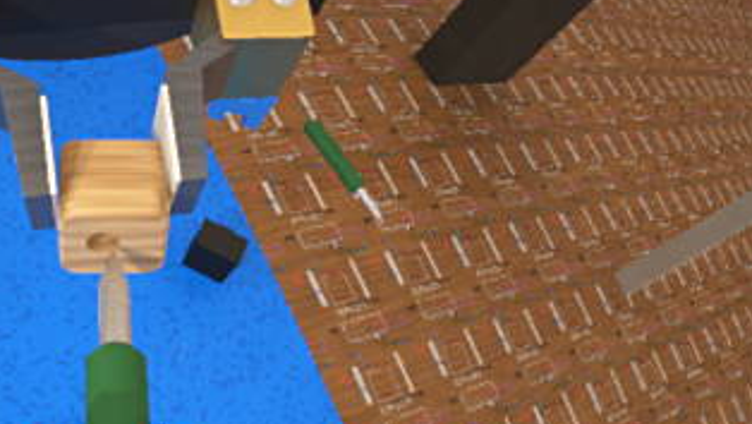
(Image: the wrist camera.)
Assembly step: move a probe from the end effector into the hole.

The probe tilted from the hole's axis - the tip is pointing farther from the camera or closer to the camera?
farther

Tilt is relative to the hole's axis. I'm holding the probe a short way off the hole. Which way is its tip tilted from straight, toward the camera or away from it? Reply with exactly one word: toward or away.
away

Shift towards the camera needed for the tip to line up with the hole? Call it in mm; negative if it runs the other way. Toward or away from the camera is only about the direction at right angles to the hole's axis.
-0.1

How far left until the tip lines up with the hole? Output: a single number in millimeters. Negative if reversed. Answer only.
1.7

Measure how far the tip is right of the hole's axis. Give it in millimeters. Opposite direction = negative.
1.7

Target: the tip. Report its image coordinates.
(112, 250)

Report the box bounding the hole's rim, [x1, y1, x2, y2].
[85, 232, 119, 252]

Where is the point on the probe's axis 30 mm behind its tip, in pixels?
(116, 396)

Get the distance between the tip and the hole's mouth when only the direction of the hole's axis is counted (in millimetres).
1.9 mm

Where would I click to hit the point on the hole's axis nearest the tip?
(102, 251)

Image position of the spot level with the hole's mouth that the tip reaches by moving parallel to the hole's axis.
(112, 242)
